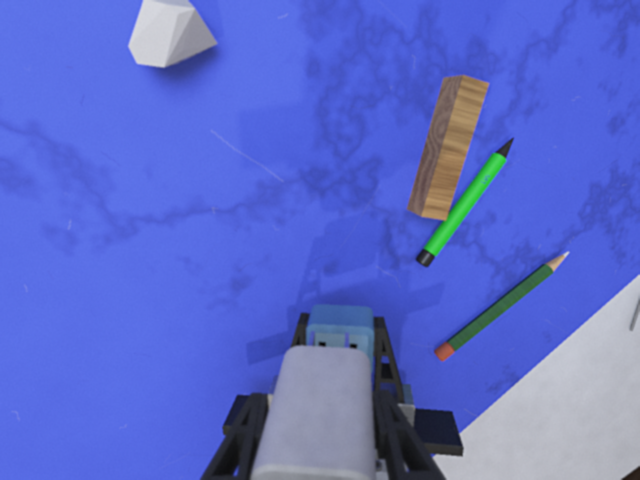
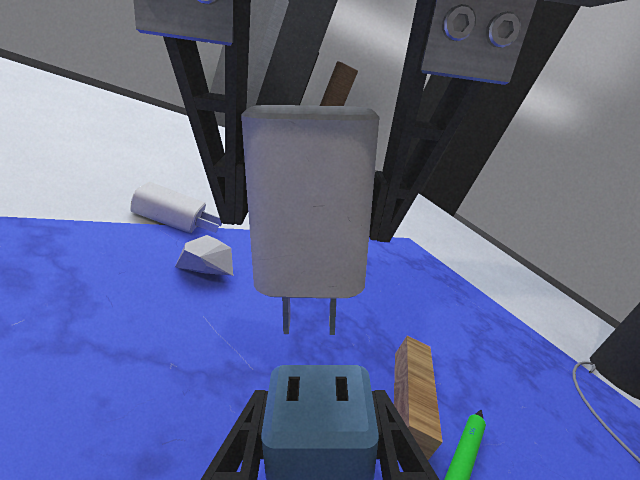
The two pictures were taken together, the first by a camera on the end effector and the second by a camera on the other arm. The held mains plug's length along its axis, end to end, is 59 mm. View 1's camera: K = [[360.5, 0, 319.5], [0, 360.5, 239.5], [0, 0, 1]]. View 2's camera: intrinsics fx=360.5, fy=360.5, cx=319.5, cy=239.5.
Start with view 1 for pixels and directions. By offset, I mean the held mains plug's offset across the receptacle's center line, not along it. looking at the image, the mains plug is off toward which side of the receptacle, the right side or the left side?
the left side
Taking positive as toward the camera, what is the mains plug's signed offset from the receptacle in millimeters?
+12.6 mm
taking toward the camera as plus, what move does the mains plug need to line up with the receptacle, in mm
-12.6 mm
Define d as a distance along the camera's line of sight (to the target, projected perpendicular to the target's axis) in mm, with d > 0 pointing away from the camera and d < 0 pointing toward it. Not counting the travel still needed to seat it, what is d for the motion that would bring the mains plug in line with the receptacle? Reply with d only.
12.6
